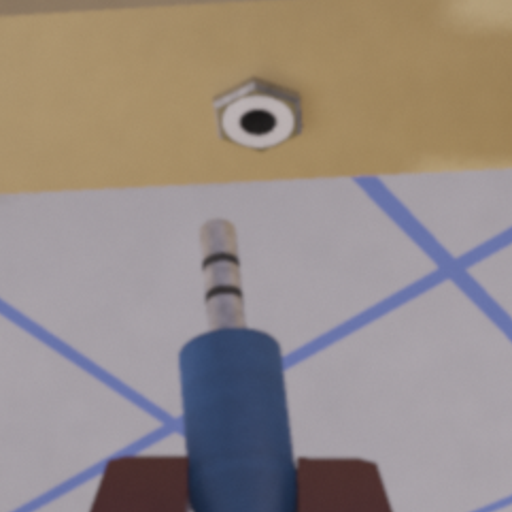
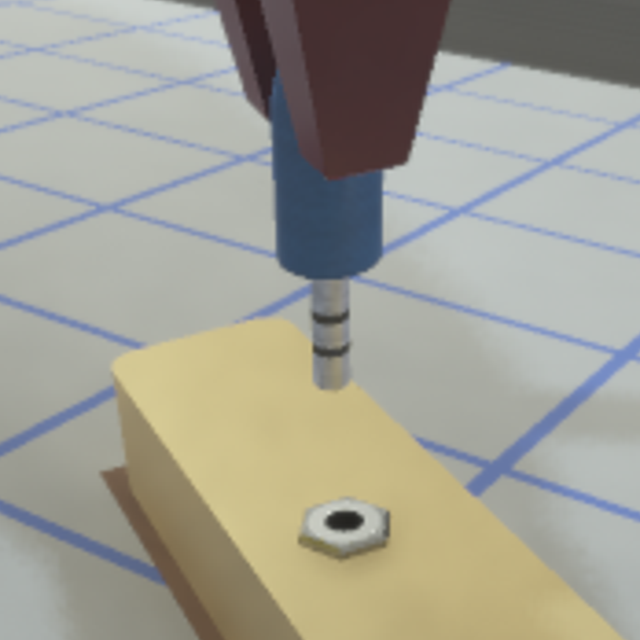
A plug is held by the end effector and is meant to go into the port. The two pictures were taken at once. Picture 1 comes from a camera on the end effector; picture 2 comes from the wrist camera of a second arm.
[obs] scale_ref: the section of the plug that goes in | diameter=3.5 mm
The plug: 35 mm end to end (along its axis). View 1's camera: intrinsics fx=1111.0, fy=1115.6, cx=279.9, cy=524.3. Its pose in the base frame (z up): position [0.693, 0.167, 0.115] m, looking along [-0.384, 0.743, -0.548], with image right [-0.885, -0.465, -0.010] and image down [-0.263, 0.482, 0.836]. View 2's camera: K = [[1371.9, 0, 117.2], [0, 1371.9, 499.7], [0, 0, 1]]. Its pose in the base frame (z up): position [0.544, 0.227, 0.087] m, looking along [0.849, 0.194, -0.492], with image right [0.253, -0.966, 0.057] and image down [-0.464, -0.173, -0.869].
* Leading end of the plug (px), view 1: [217, 226]
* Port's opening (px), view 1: [258, 122]
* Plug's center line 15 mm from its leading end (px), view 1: [230, 365]
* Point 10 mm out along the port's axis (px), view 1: [257, 204]
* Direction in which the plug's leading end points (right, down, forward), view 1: [-0.10, -0.92, 0.37]
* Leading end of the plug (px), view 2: [331, 384]
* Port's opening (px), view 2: [344, 521]
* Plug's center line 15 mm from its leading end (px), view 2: [329, 243]
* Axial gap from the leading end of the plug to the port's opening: 13 mm
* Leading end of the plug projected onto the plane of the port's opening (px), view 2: [338, 499]
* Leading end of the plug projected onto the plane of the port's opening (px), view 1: [219, 116]
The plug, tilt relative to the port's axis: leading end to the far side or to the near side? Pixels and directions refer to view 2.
Far side
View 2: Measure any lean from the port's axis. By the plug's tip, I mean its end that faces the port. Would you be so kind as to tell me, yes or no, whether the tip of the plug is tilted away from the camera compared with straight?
Yes
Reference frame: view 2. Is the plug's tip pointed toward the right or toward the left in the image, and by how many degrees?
Toward the left, 2°
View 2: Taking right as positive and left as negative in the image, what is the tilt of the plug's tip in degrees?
-2°
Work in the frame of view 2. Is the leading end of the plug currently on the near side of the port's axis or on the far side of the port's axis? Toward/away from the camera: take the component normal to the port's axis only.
Far side
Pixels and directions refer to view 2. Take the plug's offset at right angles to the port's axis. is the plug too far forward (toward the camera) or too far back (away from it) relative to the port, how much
too far back, 4 mm
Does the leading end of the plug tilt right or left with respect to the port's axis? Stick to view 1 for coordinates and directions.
Left
